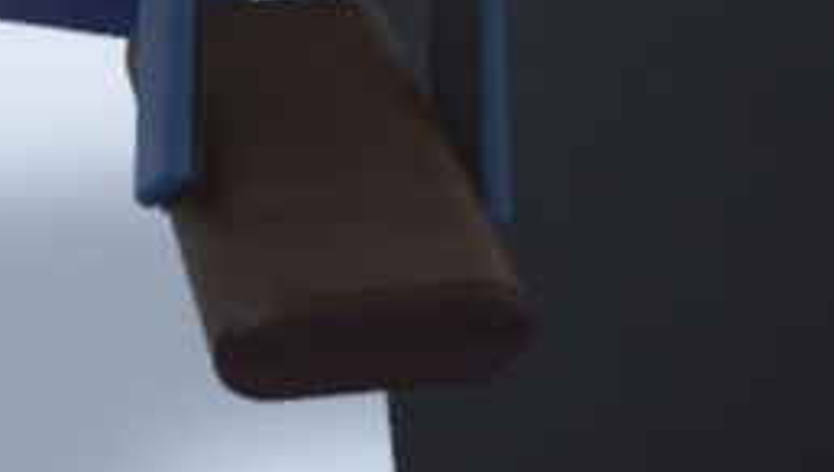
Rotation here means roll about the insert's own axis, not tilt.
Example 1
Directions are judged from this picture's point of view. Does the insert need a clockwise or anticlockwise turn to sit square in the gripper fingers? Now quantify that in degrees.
clockwise, 15.4°
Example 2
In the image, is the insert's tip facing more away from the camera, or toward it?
toward
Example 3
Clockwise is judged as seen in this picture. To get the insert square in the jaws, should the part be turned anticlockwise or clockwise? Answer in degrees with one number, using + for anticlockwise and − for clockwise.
-15.4
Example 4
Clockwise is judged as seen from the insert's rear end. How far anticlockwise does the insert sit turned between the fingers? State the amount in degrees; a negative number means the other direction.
-15.4
